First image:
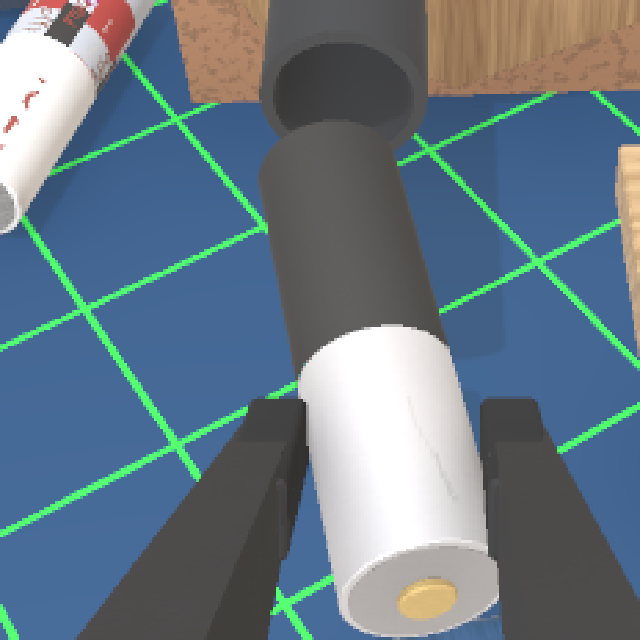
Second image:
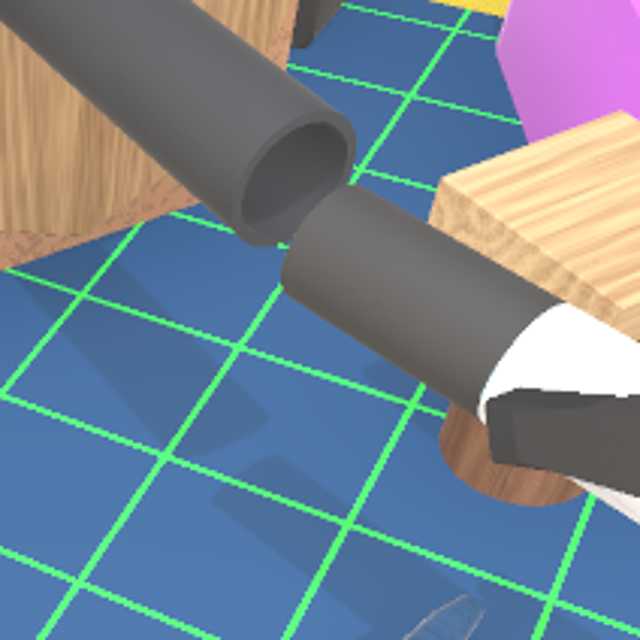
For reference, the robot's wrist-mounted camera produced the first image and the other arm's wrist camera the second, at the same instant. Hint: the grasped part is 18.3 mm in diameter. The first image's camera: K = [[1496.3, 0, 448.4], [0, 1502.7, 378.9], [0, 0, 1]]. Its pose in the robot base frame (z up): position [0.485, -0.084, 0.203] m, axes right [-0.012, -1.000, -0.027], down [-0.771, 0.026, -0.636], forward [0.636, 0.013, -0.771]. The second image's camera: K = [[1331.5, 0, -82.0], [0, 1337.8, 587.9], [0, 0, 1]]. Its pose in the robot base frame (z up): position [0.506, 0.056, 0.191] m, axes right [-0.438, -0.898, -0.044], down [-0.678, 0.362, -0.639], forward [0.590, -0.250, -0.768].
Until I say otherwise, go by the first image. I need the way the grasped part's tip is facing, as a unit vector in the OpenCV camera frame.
[-0.21, -0.76, 0.62]
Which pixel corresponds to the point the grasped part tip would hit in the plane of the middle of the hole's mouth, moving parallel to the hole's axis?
[330, 119]
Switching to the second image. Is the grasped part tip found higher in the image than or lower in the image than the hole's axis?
Lower
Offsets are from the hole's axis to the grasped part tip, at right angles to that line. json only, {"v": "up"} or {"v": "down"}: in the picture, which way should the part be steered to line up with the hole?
{"v": "up"}
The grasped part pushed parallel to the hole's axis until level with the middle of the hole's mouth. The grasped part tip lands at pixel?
[279, 204]
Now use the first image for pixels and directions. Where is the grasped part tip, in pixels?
[327, 172]
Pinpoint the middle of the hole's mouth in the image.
[343, 99]
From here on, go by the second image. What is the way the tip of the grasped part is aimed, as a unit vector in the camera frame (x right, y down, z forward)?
[-0.61, -0.60, 0.52]
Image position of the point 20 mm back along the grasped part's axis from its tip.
[431, 307]
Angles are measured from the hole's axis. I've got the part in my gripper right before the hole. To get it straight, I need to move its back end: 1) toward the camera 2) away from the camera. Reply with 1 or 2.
1
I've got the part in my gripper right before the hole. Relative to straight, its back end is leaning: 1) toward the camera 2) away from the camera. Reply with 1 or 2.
2
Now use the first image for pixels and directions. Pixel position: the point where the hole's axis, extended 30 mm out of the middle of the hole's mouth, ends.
[335, 262]
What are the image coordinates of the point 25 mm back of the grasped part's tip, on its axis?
[360, 312]
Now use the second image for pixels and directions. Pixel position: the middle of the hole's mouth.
[294, 181]
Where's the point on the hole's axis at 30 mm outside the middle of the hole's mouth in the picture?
[426, 290]
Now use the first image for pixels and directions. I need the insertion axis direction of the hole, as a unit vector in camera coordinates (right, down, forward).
[-0.01, -0.77, 0.64]
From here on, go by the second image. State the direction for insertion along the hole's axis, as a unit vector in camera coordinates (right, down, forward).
[-0.44, -0.68, 0.59]
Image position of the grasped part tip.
[322, 241]
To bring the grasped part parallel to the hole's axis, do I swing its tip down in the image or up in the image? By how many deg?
8° up
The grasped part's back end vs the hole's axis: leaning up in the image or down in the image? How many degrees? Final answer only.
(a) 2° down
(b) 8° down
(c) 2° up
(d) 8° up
d
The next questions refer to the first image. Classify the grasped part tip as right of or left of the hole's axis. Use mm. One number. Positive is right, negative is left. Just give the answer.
-1.6
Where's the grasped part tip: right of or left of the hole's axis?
Left
